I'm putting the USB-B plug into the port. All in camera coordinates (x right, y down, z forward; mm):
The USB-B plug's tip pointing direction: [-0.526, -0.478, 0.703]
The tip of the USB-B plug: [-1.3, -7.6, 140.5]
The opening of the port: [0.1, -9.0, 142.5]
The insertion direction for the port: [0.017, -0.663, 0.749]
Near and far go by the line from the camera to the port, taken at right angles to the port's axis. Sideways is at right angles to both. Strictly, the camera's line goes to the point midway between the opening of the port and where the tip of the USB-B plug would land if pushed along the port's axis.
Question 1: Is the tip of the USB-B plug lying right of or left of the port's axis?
Left
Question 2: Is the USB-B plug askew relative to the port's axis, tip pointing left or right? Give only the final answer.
Left
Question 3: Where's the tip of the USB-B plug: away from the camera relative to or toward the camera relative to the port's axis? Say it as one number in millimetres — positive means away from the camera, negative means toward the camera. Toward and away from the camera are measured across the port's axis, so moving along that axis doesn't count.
-0.2
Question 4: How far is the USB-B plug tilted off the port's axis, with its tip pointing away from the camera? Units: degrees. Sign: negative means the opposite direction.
8.4
